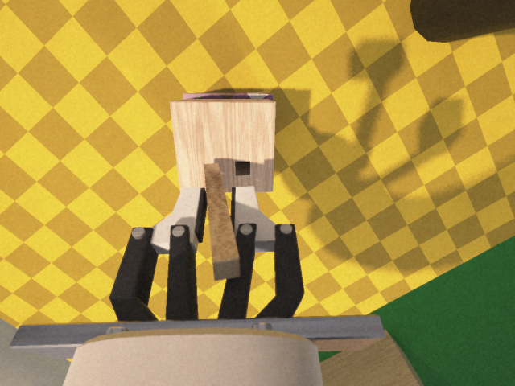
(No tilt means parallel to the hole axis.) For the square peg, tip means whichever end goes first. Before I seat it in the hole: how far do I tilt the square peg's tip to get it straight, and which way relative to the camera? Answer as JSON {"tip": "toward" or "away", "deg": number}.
{"tip": "away", "deg": 4}

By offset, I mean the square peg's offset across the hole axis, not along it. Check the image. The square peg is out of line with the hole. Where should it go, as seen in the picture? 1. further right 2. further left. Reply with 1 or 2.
1

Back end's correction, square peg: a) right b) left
b

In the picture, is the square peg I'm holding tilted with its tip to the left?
Yes

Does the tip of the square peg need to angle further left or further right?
Further right
